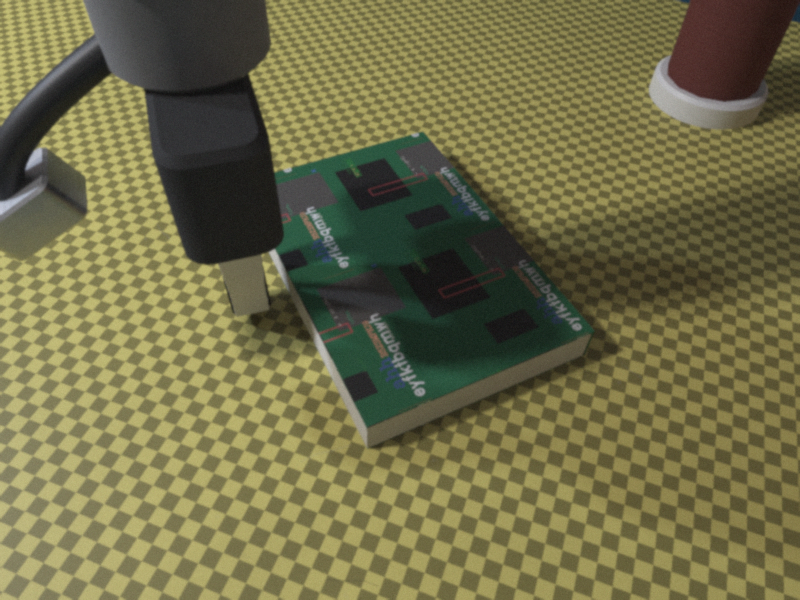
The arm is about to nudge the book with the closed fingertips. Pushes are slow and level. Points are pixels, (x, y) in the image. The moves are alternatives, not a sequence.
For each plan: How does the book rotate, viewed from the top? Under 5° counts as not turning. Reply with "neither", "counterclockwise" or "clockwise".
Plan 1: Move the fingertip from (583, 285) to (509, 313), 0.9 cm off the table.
clockwise
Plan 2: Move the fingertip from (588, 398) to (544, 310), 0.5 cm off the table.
counterclockwise
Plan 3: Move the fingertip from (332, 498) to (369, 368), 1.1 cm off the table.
counterclockwise
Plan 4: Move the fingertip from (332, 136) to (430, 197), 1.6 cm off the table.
clockwise
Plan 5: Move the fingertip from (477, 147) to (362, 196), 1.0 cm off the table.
counterclockwise
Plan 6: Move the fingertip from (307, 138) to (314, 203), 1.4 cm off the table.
counterclockwise
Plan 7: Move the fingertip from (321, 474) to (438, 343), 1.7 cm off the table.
counterclockwise
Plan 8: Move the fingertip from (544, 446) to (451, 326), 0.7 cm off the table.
neither
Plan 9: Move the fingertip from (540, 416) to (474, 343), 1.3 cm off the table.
neither
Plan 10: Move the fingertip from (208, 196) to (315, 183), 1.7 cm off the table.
clockwise
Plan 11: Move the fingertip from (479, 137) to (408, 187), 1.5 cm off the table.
counterclockwise
